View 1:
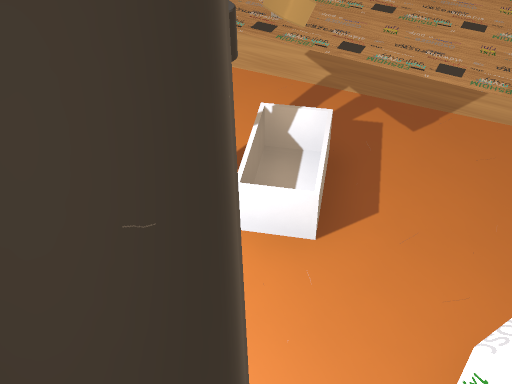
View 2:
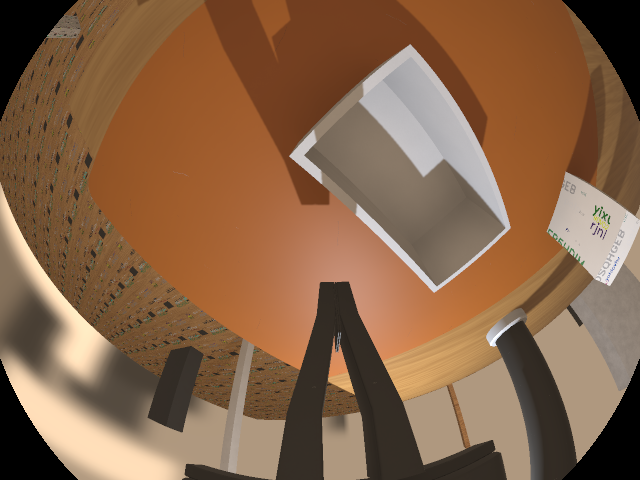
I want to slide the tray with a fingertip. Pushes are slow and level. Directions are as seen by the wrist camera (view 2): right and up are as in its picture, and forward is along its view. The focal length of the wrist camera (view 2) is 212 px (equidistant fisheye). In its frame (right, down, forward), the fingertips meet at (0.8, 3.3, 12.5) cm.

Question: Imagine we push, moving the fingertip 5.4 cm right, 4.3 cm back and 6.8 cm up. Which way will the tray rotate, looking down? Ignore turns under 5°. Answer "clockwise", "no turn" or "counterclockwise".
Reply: no turn
